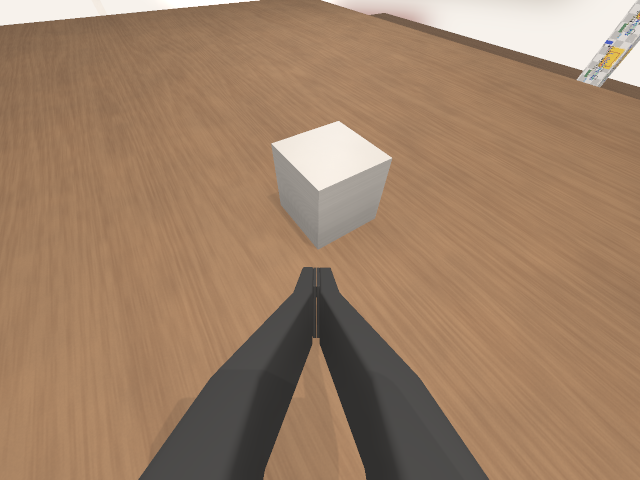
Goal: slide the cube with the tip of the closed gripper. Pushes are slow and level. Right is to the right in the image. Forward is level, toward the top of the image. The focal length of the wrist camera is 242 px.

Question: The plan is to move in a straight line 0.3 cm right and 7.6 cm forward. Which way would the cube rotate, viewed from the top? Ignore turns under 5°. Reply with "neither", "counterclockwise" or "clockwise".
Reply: clockwise

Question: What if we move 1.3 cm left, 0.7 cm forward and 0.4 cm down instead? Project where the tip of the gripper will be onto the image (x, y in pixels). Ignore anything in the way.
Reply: (292, 280)
